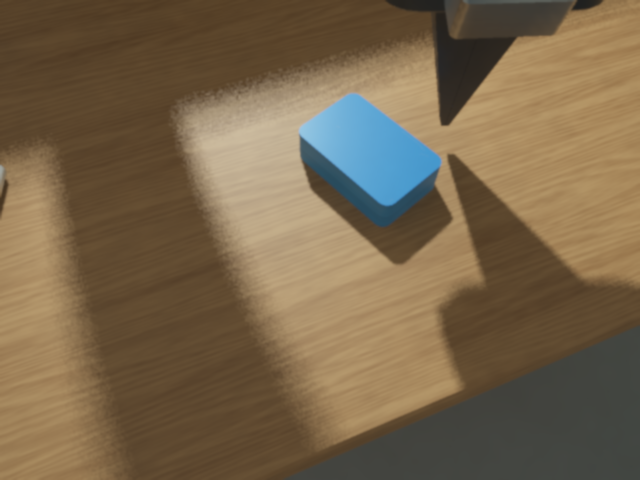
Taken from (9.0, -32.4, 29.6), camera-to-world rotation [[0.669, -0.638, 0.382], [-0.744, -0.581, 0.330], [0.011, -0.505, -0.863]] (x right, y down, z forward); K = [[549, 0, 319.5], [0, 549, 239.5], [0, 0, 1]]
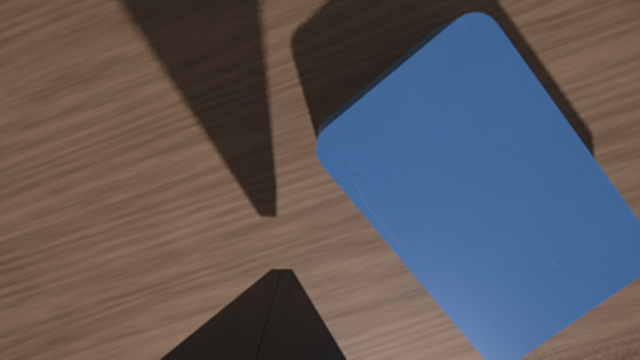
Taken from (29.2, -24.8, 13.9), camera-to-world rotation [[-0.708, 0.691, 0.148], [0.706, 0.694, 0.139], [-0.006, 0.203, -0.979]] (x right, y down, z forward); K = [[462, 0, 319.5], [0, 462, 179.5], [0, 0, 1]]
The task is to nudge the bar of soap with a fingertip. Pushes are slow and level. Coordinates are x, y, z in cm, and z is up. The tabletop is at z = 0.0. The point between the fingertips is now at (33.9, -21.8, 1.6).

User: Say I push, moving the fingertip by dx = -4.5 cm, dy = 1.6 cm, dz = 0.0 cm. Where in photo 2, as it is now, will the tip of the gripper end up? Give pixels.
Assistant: (438, 211)

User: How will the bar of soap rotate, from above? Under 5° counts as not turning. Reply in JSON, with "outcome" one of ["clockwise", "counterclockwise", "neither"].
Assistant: {"outcome": "neither"}

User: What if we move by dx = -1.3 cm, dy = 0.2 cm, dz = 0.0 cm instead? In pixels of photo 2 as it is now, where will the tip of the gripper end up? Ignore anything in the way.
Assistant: (318, 253)
